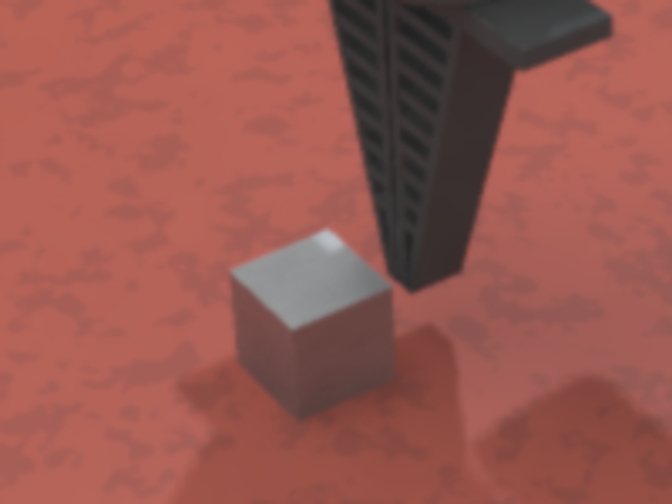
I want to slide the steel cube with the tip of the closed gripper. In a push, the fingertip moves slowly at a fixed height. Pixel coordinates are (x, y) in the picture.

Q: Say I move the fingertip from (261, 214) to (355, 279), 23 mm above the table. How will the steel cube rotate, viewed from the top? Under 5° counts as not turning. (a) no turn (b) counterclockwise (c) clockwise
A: c
